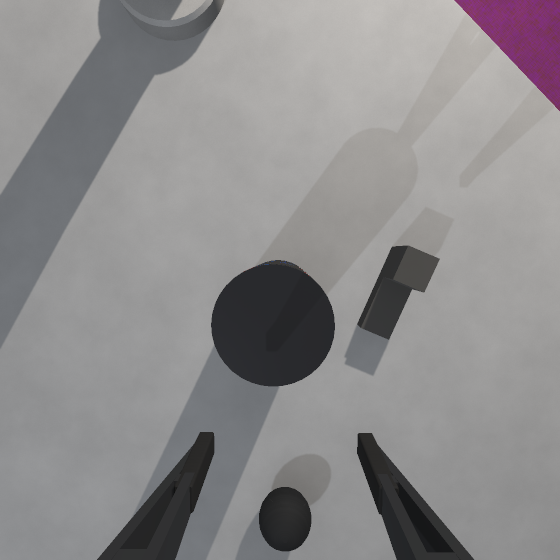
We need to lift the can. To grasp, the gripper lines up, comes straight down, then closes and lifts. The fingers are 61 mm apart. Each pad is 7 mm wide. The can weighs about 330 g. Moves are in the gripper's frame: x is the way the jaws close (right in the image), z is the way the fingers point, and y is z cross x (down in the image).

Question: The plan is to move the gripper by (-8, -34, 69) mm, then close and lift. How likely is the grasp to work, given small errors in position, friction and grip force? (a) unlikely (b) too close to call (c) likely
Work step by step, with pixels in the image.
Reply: Open fingertips: (223, 328) and (320, 328)
Their height above the table: 90 mm
Way in: a finger hits the can at (328, 350).
Answer: a

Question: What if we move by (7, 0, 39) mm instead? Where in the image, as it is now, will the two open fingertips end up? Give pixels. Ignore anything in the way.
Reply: (241, 402) and (353, 402)

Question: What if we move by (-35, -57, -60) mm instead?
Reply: (7, 357) and (265, 357)

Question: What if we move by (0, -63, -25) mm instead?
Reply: (195, 305) and (376, 305)

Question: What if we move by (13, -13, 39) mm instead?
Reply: (252, 379) and (365, 380)

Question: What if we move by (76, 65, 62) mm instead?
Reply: (357, 485) and (455, 486)

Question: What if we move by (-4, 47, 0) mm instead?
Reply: (208, 545) and (347, 546)

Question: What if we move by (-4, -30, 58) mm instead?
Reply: (227, 338) and (329, 338)
